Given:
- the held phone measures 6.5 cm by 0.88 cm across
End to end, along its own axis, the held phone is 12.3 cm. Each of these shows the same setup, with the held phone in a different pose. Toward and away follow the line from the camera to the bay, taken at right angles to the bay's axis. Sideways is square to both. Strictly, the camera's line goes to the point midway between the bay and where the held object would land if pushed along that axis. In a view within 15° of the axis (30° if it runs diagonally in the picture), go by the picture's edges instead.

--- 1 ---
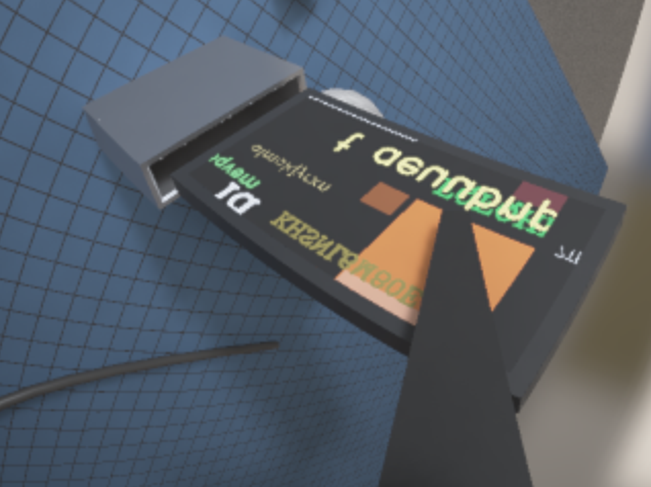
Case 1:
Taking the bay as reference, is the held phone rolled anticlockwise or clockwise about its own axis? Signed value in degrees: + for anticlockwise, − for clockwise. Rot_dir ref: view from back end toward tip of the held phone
0
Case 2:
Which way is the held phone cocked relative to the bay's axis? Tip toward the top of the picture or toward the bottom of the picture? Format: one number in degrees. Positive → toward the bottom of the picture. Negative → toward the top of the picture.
0
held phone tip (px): [246, 137]
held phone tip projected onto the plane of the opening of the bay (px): [235, 130]

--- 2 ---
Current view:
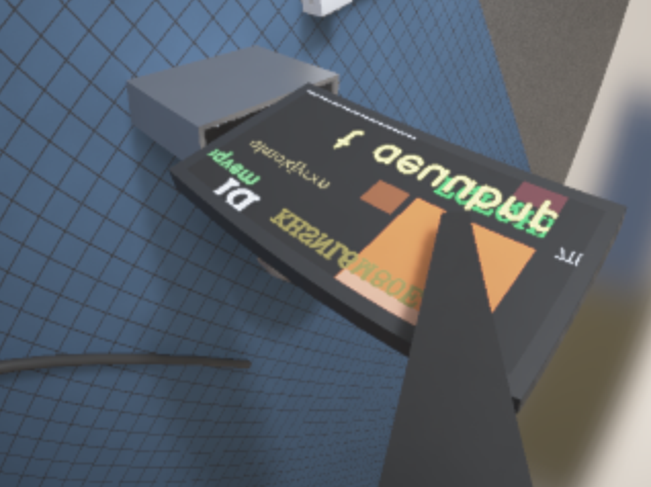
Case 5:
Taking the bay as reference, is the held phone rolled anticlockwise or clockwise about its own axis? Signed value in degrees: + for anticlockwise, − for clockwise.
13
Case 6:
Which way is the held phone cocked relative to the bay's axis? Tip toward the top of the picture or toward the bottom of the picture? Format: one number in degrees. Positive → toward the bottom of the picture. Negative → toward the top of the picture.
-3
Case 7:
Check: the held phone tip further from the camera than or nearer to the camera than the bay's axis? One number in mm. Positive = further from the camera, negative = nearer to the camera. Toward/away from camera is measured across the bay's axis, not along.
-24.4
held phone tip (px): [245, 132]
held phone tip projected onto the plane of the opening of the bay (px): [227, 122]

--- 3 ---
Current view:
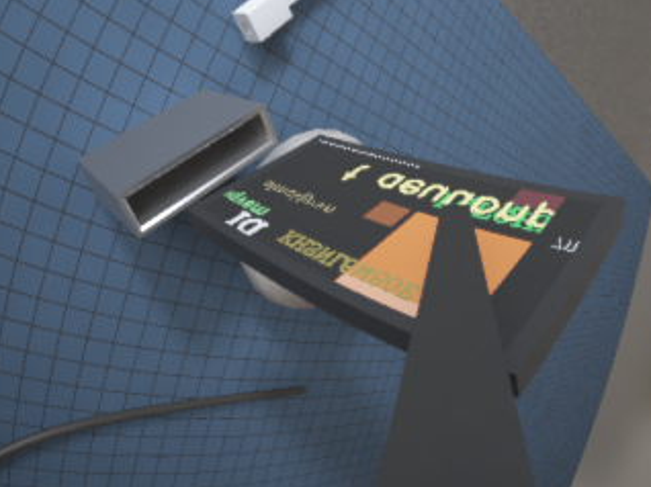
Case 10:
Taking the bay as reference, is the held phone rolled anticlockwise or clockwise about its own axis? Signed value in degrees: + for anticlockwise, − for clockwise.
-6
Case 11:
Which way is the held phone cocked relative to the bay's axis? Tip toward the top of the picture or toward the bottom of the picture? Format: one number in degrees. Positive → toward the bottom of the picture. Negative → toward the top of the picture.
-1
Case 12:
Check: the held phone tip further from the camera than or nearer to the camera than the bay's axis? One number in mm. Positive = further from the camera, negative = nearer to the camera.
8.4
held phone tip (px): [260, 179]
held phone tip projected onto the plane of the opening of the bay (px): [224, 163]
